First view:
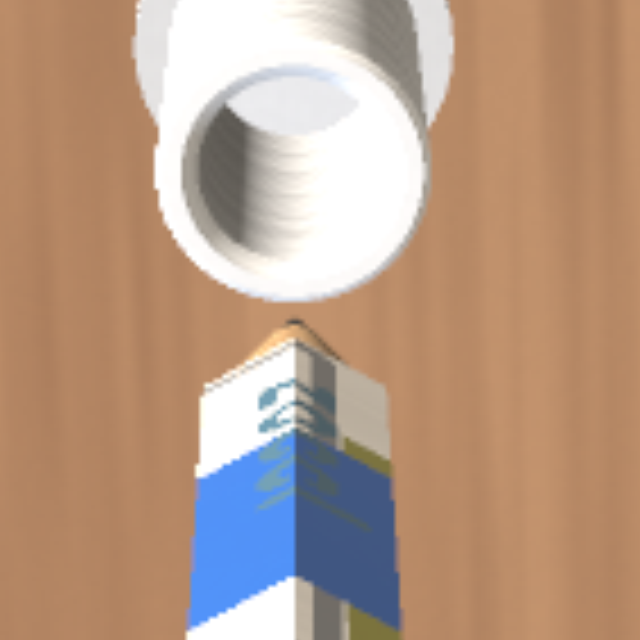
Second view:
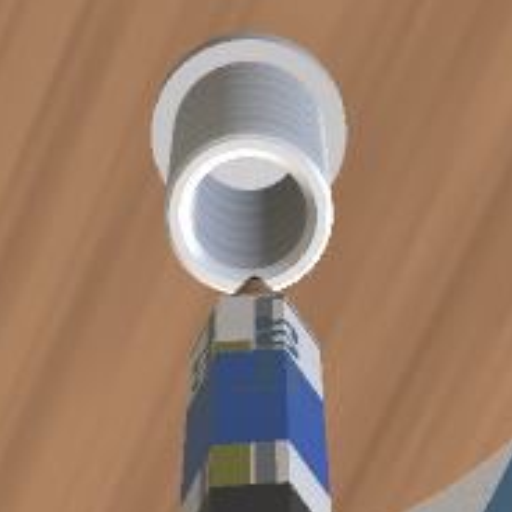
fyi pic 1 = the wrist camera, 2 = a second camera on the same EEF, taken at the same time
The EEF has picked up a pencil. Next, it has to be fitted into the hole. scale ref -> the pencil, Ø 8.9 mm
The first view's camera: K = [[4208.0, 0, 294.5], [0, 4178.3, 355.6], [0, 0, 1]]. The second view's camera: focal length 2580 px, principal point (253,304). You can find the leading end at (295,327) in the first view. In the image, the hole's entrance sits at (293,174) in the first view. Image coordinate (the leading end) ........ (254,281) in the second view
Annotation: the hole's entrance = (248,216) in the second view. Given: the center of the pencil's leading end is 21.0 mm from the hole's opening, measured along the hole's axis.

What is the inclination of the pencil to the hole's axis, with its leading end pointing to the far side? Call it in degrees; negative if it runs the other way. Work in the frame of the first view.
0
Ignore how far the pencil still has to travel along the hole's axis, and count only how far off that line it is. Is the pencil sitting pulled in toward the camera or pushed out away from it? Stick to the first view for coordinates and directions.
Pushed out away from the camera, 1.3 mm.
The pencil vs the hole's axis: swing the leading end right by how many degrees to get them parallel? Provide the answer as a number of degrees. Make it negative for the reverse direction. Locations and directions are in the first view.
0
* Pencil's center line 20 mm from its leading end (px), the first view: (295,477)
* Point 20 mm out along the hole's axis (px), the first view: (293,293)
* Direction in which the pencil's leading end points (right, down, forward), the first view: [0.00, -0.32, 0.95]
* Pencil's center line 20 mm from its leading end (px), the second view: (254,373)
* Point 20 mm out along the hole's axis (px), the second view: (247,292)
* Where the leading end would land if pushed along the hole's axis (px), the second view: (254,201)
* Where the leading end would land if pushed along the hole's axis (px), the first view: (295,199)
